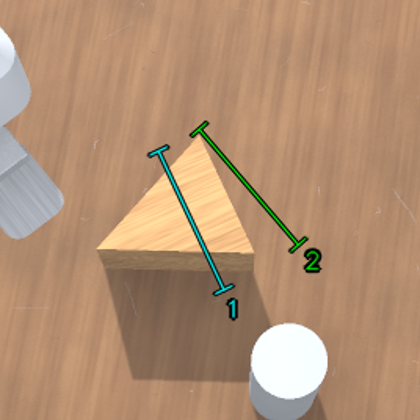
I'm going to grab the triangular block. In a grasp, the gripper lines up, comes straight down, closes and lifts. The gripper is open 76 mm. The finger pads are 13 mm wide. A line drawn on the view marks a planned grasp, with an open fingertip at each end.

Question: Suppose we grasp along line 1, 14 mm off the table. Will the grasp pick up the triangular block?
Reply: Yes
